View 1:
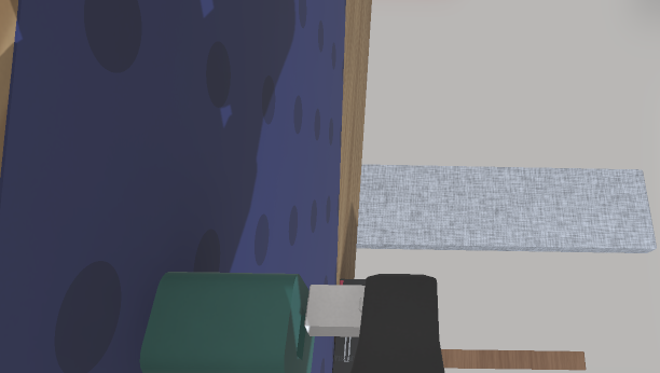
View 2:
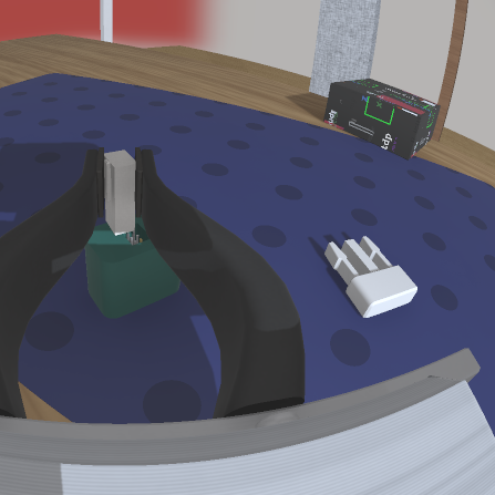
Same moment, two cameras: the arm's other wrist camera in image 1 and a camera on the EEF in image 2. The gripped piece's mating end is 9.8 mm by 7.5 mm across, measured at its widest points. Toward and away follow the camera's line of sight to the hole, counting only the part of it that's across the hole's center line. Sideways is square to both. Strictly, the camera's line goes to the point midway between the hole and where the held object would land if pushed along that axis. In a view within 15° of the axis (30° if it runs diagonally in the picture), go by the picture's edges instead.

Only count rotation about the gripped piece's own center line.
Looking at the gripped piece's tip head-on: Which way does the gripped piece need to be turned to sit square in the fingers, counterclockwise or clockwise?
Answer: Counterclockwise

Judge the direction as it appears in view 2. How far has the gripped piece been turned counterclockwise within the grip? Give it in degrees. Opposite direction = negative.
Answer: 21.8

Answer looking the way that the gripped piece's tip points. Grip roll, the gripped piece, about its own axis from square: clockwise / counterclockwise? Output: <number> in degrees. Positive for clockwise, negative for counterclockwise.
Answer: -21.8
